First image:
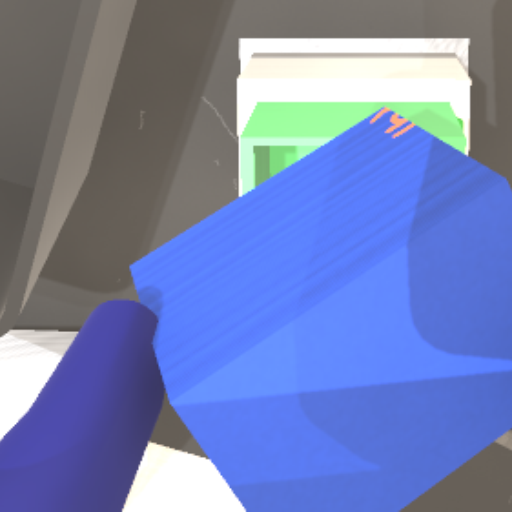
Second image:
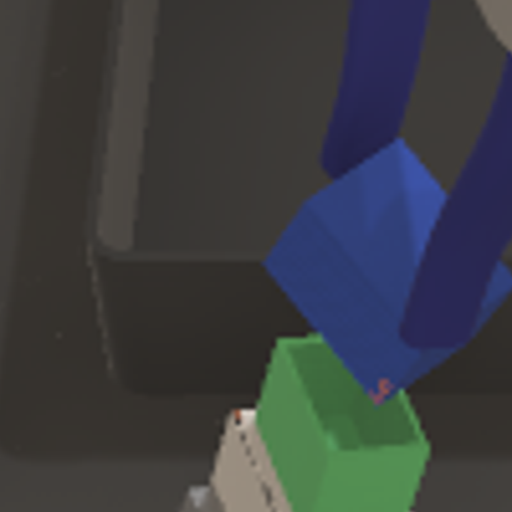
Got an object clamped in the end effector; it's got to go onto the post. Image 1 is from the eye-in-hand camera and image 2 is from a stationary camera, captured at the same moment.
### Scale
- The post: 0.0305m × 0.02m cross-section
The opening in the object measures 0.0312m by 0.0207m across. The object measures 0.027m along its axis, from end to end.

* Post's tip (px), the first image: (352, 208)
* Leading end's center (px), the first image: (305, 260)
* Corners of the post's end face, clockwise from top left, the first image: (239, 137), (466, 137), (462, 276), (243, 275)
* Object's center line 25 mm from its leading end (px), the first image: (390, 369)
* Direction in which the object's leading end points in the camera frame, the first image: [-0.34, -0.21, 0.92]
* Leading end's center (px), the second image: (365, 304)
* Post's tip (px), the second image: (353, 393)
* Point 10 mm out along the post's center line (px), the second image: (365, 356)
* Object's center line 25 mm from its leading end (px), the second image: (408, 247)
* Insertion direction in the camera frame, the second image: [-0.22, 0.72, 0.66]
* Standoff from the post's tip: 18.1 mm
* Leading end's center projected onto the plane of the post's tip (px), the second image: (344, 372)
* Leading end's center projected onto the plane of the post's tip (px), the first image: (313, 207)
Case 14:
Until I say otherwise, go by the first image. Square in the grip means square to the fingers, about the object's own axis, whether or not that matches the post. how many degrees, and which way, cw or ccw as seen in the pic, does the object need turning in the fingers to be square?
27° cw
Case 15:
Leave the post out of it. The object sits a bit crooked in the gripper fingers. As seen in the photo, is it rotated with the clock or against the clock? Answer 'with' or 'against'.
against
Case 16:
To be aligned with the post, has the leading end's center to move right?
Yes
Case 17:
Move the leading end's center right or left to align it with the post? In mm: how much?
Right, 5.4 mm
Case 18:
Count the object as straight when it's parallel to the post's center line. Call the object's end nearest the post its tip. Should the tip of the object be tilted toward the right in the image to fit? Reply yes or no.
yes
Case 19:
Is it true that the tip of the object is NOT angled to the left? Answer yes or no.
no
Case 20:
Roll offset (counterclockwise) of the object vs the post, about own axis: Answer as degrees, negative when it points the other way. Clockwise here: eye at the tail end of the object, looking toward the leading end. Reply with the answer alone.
27
